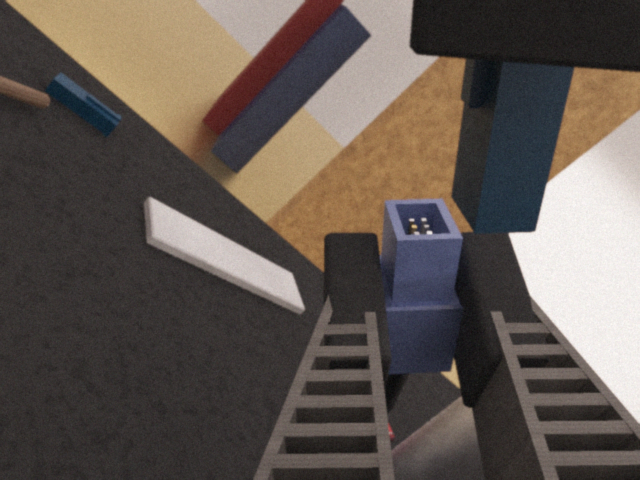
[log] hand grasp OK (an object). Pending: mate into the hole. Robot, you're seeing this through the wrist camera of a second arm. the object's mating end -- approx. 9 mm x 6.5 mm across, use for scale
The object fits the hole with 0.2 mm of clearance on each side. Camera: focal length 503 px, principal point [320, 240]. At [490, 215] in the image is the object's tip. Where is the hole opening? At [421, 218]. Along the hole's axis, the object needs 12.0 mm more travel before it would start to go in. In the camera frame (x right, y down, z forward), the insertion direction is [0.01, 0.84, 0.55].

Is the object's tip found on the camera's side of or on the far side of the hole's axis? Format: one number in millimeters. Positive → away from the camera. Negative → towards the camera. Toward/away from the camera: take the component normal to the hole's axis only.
-17.8
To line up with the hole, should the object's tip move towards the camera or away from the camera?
away
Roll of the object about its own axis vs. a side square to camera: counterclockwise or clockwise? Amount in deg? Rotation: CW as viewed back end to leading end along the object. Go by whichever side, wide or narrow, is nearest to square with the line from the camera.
23° counterclockwise
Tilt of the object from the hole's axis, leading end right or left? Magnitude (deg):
1° right
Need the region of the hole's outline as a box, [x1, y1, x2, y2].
[394, 203, 450, 234]
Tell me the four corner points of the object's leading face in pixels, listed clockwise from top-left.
[450, 199], [504, 197], [535, 234], [473, 235]
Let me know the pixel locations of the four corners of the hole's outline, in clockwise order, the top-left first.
[394, 204], [435, 203], [450, 233], [405, 234]
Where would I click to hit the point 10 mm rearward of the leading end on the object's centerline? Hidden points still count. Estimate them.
[506, 128]
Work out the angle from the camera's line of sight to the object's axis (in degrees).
65
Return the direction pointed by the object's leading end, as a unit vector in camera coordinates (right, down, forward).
[0.00, 0.87, 0.49]
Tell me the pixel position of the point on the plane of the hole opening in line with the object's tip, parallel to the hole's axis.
[473, 297]
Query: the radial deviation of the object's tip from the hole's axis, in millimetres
19.8
